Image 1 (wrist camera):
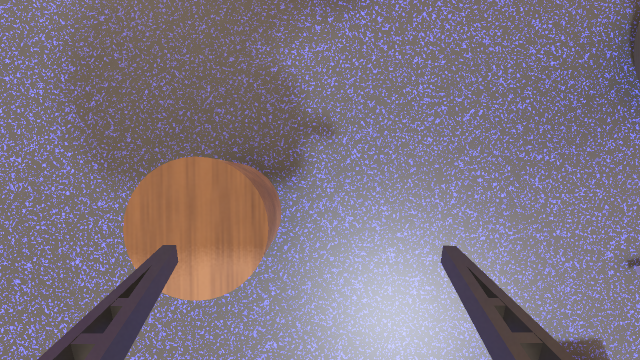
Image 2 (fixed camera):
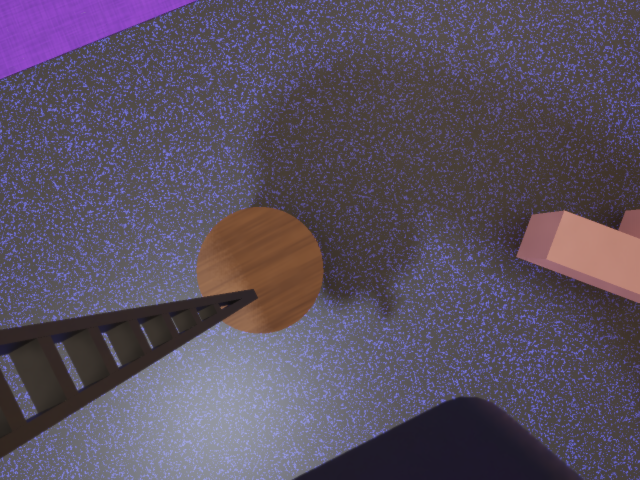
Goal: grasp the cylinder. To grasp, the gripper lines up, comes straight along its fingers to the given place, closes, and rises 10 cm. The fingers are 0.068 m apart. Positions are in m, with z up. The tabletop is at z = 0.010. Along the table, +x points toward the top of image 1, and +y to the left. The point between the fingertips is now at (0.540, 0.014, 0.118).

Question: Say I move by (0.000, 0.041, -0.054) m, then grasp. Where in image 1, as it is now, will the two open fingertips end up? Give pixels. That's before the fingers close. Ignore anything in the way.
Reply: (116, 227) and (291, 228)

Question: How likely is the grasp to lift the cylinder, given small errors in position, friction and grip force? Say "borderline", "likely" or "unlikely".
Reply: likely
